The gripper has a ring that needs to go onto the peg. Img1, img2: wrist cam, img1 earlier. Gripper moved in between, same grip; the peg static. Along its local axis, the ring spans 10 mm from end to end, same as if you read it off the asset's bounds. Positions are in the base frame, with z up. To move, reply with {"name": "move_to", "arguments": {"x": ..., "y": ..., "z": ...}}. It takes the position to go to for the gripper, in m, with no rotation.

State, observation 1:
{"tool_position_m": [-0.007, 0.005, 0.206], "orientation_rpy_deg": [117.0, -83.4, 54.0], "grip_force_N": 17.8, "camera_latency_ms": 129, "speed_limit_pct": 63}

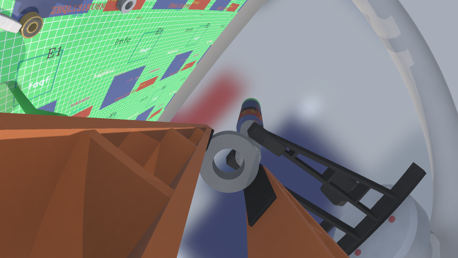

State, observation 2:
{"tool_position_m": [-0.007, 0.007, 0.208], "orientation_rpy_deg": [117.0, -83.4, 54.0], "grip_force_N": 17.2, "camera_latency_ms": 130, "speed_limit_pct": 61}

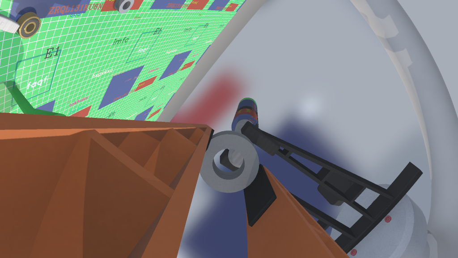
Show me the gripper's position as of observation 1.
[-0.007, 0.005, 0.206]
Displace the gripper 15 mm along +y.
{"name": "move_to", "arguments": {"x": -0.007, "y": 0.022, "z": 0.208}}
